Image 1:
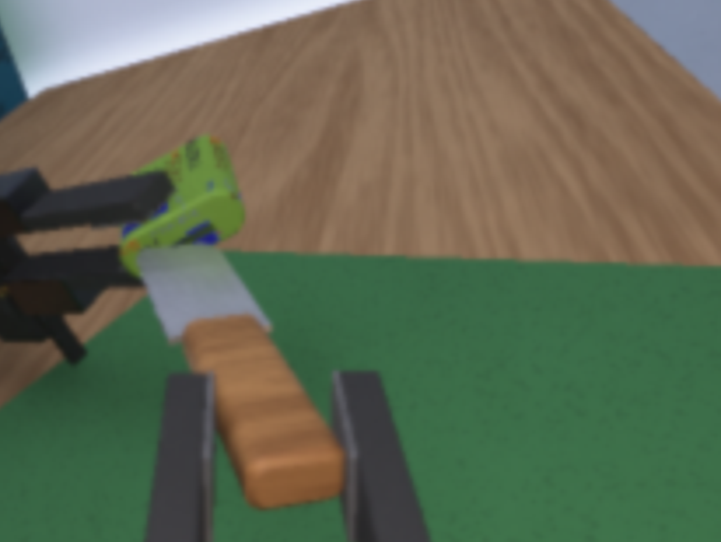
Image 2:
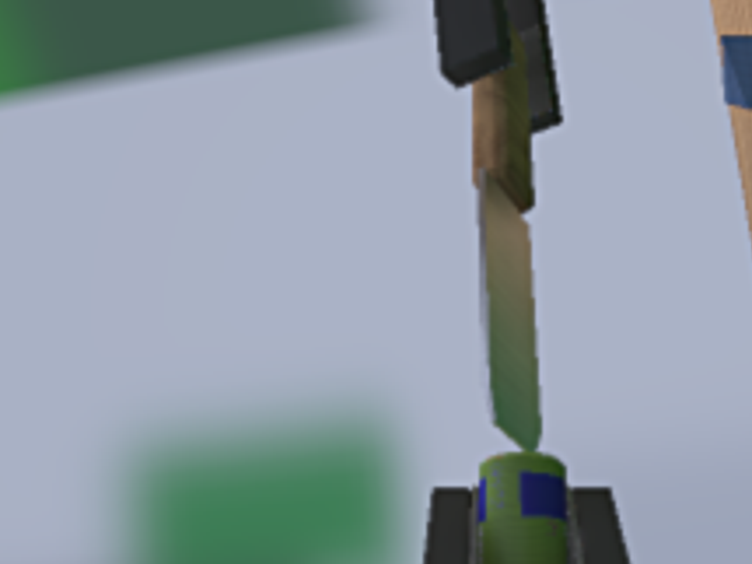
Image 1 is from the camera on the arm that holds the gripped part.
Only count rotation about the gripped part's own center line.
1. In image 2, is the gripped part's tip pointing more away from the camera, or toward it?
toward
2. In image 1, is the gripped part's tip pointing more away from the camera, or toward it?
away
